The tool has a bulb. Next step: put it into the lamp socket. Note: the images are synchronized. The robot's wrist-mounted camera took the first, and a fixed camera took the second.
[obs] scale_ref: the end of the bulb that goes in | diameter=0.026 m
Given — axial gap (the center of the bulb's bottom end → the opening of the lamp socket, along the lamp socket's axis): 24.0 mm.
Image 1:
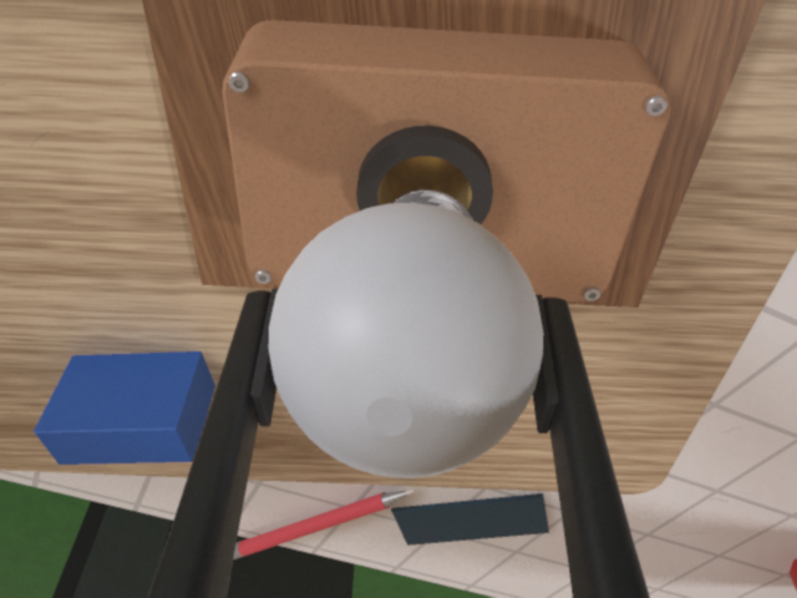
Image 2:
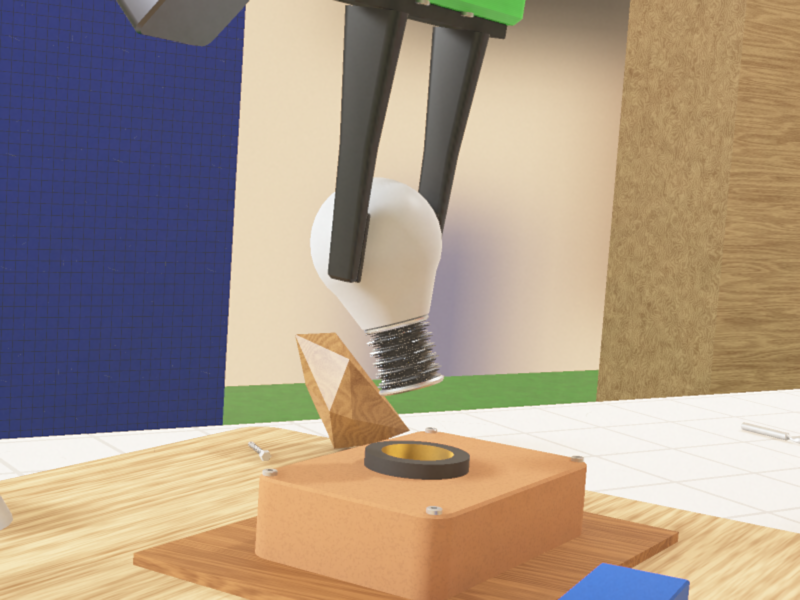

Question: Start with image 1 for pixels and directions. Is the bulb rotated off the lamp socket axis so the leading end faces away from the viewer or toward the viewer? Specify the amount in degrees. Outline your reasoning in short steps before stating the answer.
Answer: If it were straight, the bulb would be seen about 38° from end-on
It's seen about 20° from end-on
Its rear end leans 38 - 20 = 18° toward the viewer, so its leading end points away from the viewer
Answer: Away, 18°
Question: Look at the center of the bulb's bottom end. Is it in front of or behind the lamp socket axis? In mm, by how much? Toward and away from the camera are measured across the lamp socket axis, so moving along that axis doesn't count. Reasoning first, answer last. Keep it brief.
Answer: Image 1: leading end at (427,235), lamp socket at (424,197)
Image 2: leading end at (412,387), lamp socket at (417,451)
Let g be the gap along the axis, d the offset away from image 1's camera, and s the offset to the right in image 1
s ≈ 0.6 mm
In image 1 it looks 9.9 mm out along the axis: 0.57 g + 0.83 d = 9.9
In image 2 it looks 23.9 mm out along the axis: 0.98 g - 0.1 d + 0.19 s = 23.9
Solving: g = 23.8 mm, d = -4.4 mm
Answer: In front, 4.4 mm
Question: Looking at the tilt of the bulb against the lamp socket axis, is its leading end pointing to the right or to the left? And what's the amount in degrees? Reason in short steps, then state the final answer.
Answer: Leading end at (427,235)
50 mm back along its center line: (408,323)
If it were straight, that would be at (429,384)
The difference has a component of 19.0 px to the left
At about 5.01 px/mm, that's 19.0 / 5.01 = 3.8 mm
Its rear end leans asin(3.8 / 50) = 4° that way, so its leading end points to the right
Answer: Right, 4°
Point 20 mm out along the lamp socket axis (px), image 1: (424,239)
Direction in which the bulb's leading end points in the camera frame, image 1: [0.11, -0.42, 0.90]
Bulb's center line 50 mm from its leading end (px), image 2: (380,259)
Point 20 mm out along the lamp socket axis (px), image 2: (421,399)
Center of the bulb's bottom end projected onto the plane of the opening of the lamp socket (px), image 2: (407,449)
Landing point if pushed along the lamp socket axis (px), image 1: (426,184)
